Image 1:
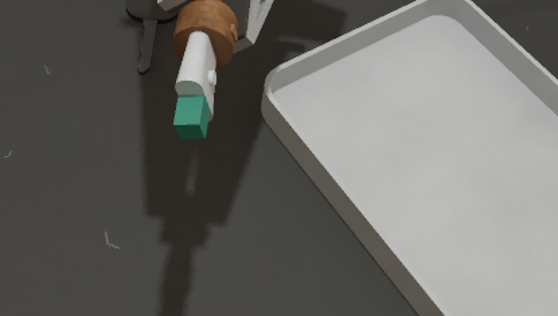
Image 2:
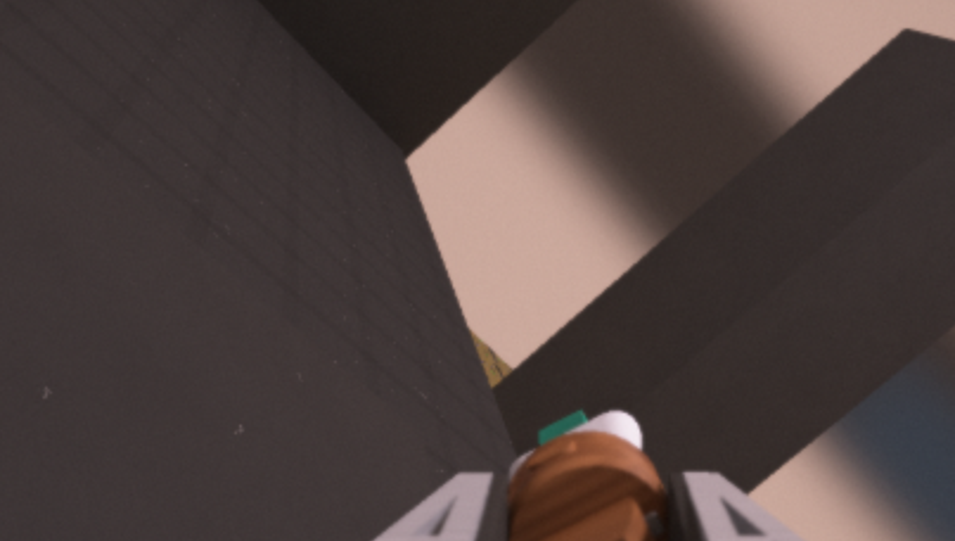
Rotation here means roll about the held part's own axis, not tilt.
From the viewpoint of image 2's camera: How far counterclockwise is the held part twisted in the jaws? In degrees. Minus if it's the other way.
27.0
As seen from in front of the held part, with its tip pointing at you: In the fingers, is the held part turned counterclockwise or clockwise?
clockwise
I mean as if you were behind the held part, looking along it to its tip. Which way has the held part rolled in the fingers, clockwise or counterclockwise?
counterclockwise
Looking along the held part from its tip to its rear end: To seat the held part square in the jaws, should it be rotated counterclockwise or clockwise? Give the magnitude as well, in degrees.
27.0° counterclockwise
